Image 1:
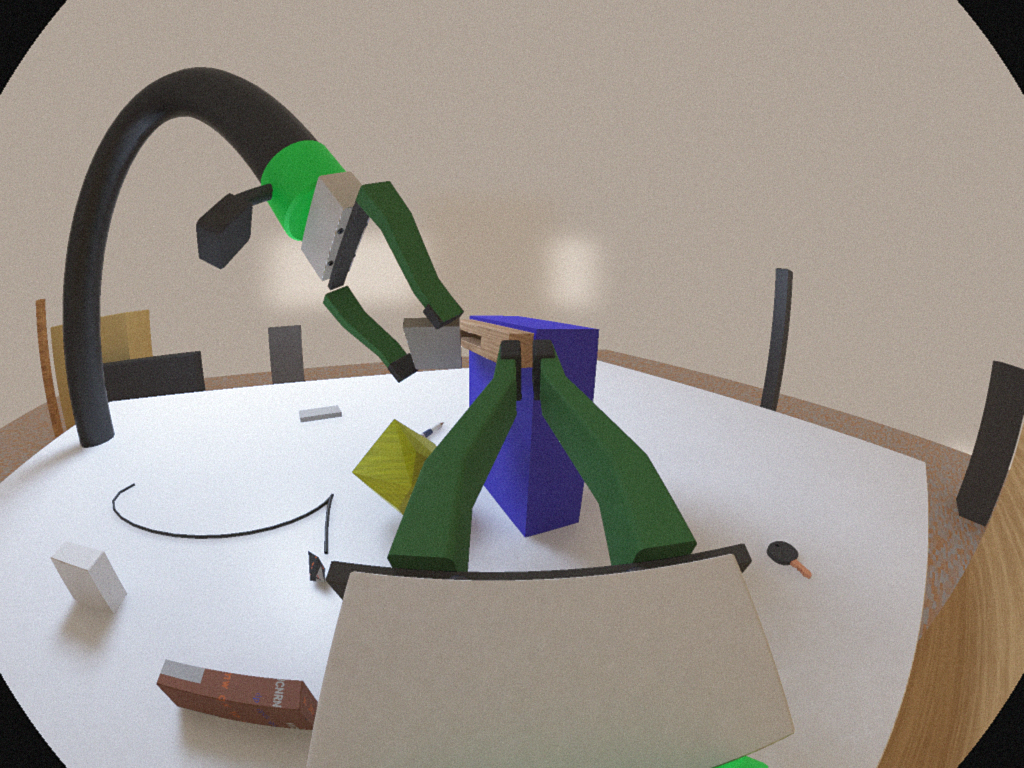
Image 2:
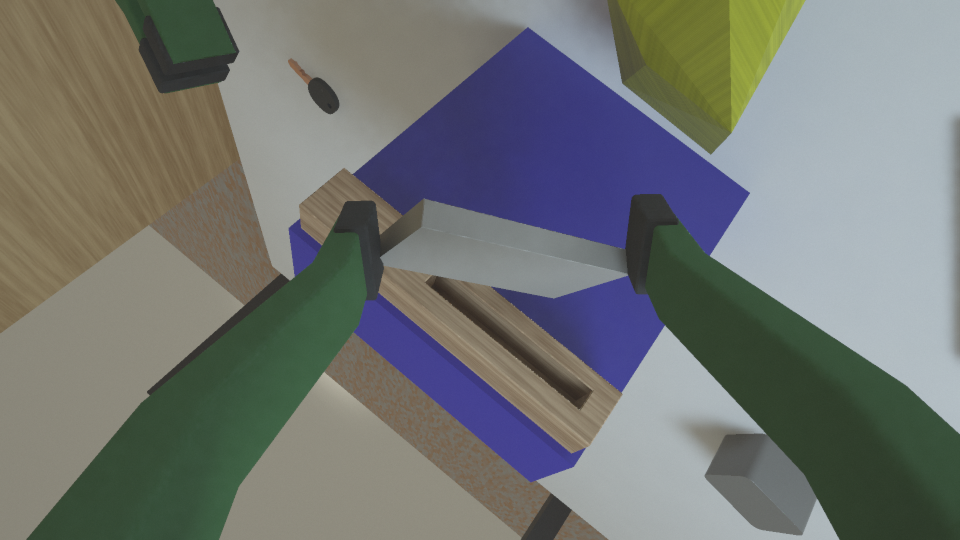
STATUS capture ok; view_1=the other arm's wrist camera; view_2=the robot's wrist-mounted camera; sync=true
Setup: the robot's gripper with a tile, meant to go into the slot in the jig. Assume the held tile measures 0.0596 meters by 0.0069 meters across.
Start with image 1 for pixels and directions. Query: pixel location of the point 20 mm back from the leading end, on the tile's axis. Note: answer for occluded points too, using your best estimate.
(432, 345)

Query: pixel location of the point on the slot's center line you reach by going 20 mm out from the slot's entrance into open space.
(441, 337)

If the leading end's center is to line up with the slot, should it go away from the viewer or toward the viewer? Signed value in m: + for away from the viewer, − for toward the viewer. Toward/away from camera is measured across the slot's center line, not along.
+0.0201

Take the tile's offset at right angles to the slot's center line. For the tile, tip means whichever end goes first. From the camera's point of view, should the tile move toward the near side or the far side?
Toward the far side.

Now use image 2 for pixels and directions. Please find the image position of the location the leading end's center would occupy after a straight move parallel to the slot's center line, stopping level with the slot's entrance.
(462, 286)

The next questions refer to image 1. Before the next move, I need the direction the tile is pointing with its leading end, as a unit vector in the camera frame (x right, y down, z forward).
[0.99, -0.02, 0.11]

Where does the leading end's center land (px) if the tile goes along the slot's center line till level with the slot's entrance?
(476, 344)

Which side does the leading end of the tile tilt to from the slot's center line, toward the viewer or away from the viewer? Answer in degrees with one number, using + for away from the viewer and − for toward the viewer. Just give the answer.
-18

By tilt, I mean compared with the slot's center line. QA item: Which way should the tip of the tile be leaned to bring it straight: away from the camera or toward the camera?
The tip should be leaned 18° away from the camera.

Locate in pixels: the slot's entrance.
(467, 336)

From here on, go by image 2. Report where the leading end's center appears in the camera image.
(469, 271)

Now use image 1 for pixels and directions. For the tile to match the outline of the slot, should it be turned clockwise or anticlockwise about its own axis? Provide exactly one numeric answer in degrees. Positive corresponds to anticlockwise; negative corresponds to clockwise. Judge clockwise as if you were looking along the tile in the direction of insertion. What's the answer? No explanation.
-38

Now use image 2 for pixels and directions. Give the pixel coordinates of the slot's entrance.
(508, 335)

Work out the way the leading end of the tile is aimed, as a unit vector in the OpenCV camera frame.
[-0.47, 0.22, 0.86]

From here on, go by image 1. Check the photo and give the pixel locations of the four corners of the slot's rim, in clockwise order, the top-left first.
(456, 328), (481, 336), (480, 347), (456, 337)

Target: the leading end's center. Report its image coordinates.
(460, 345)

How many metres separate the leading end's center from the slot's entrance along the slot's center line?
0.0113 m
